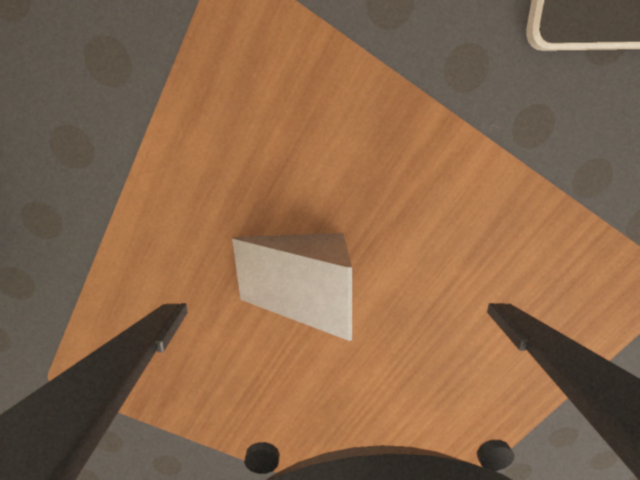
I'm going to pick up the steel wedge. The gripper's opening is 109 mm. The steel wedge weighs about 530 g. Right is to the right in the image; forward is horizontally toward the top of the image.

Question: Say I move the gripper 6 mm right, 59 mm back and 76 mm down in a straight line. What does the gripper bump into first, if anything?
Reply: Nothing
